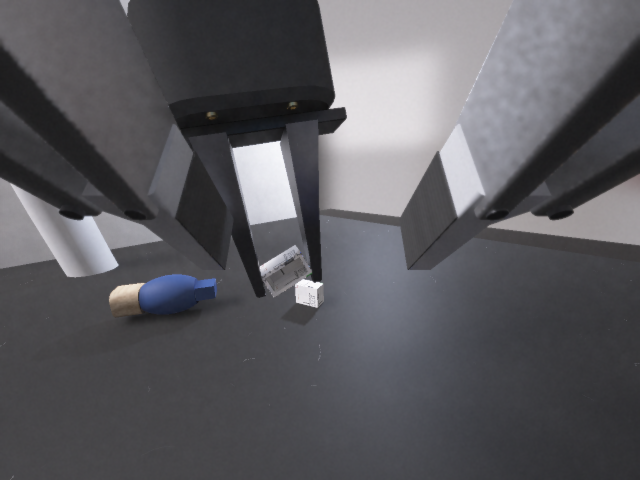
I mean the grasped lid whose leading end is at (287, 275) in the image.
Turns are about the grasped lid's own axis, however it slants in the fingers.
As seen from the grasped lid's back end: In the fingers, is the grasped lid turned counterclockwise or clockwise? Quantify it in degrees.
clockwise, 19 degrees
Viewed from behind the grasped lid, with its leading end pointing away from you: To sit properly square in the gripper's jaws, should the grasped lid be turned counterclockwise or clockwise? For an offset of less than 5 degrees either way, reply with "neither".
counterclockwise
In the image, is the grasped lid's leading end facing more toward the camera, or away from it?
toward
